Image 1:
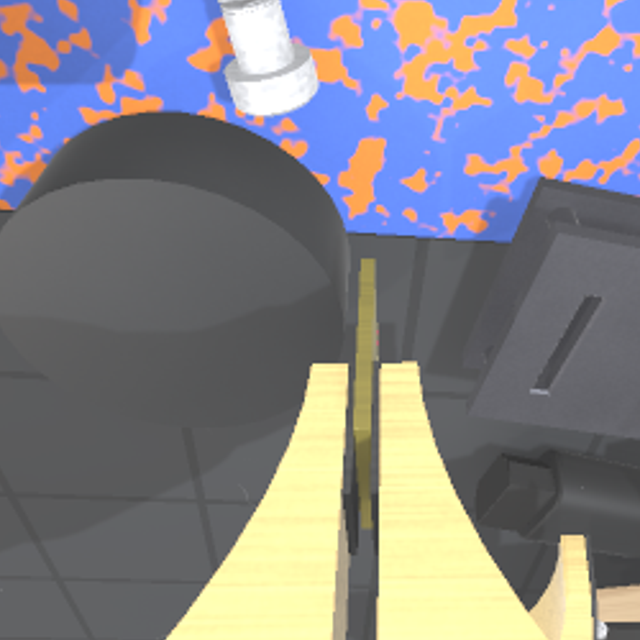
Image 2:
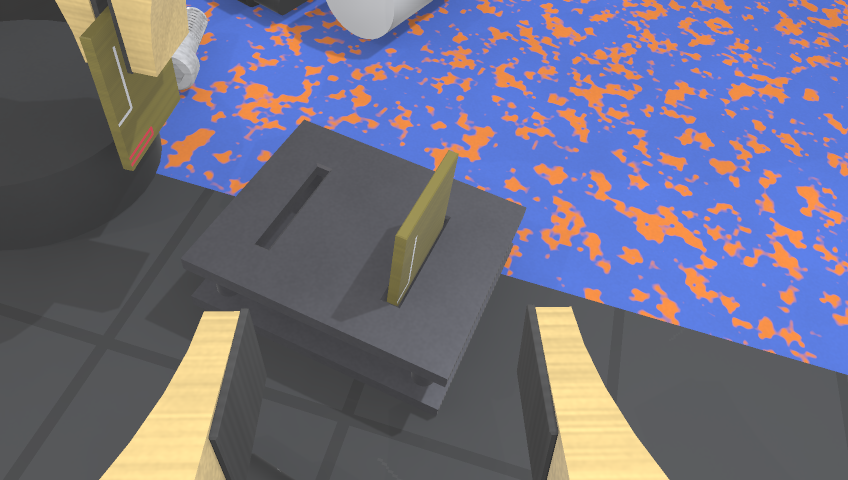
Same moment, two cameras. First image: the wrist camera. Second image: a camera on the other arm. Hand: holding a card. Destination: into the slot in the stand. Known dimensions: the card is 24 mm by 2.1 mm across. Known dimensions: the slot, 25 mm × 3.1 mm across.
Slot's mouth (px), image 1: (565, 348)
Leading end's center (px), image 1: (370, 313)
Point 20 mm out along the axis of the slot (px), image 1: (591, 442)
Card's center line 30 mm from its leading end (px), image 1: (366, 470)
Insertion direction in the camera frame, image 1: [-0.02, -0.67, 0.74]
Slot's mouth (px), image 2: (294, 204)
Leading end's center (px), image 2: (153, 133)
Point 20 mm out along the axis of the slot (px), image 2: (290, 132)
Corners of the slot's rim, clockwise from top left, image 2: (317, 164), (329, 169), (268, 248), (254, 242)
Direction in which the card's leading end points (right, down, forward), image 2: [-0.12, 0.62, 0.77]
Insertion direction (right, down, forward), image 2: [-0.12, 0.62, 0.77]
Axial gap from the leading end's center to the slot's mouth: 1.3 mm
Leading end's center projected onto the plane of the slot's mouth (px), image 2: (154, 137)
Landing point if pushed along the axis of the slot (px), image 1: (370, 308)
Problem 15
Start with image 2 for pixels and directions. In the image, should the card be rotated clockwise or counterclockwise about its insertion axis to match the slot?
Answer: clockwise
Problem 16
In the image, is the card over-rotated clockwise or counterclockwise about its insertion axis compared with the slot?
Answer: counterclockwise
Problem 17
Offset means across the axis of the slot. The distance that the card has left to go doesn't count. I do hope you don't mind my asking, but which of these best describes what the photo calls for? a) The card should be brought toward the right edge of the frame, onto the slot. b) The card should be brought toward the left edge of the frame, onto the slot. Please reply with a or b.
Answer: a
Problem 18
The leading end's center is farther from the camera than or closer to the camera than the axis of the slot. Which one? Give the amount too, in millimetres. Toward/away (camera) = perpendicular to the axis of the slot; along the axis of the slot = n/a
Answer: Farther, 25.3 mm
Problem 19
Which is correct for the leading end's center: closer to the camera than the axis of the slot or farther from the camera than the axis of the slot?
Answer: Farther
